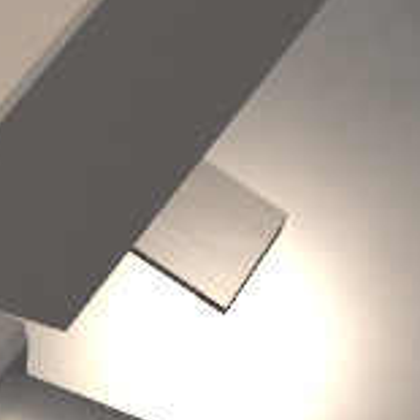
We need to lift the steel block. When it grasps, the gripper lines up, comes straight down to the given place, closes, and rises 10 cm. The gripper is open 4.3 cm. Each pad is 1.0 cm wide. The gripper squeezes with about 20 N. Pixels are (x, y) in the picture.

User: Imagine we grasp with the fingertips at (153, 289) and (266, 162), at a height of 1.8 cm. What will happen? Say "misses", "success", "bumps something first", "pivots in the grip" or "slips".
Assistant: success
